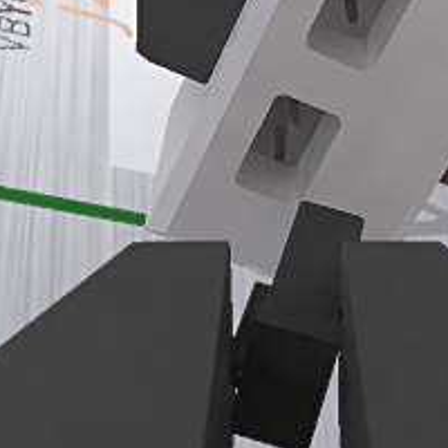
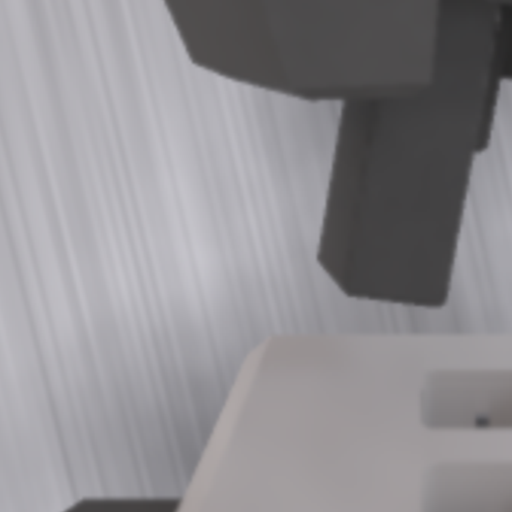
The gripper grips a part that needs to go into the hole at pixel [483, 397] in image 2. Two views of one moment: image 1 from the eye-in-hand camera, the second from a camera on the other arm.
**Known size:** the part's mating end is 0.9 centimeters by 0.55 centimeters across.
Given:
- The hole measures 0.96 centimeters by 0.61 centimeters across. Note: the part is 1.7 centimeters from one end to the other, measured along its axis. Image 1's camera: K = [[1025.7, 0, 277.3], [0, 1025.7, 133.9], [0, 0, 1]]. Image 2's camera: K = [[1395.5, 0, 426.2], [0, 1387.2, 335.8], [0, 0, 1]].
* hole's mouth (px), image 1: [287, 151]
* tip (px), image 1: [321, 250]
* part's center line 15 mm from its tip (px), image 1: [288, 367]
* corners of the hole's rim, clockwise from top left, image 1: [278, 91], [345, 119], [295, 208], [231, 183]
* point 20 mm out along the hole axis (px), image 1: [287, 296]
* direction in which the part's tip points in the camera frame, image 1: [0.20, -0.45, 0.87]
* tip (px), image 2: [377, 285]
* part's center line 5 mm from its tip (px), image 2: [393, 193]
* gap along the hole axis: 5 mm
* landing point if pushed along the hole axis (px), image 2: [378, 369]
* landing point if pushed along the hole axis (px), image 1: [319, 220]
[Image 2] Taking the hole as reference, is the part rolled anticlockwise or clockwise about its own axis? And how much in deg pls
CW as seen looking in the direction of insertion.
anticlockwise, 13°
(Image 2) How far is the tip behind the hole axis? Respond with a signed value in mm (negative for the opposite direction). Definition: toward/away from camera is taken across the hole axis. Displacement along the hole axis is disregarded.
5
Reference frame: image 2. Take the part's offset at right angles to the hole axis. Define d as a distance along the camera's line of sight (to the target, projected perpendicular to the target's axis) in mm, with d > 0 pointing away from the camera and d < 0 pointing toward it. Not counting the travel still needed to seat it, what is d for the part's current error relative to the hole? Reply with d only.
5
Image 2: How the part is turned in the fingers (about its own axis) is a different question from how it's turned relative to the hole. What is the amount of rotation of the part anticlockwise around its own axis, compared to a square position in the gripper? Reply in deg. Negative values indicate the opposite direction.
-12
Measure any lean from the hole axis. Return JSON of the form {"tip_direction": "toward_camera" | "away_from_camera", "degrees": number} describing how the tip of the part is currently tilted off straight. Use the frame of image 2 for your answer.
{"tip_direction": "toward_camera", "degrees": 4}
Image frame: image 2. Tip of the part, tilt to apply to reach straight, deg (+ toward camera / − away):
-4°
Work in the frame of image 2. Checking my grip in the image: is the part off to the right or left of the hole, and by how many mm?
Left, 5 mm
